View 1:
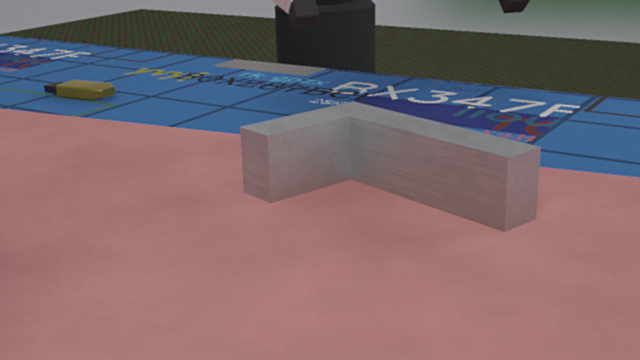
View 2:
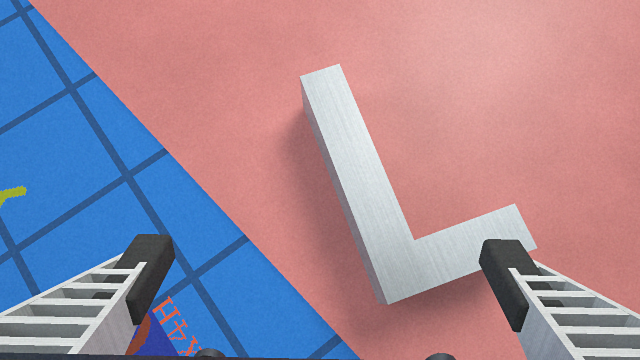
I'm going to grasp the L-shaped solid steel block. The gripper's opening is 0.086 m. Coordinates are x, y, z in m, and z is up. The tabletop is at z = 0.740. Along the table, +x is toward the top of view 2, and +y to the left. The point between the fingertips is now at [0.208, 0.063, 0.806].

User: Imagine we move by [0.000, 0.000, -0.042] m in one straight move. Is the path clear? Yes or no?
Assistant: No

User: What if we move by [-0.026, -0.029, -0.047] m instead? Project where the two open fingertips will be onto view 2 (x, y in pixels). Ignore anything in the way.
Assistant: [288, 331] and [519, 335]

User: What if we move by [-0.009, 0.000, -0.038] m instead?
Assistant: [209, 283] and [443, 287]
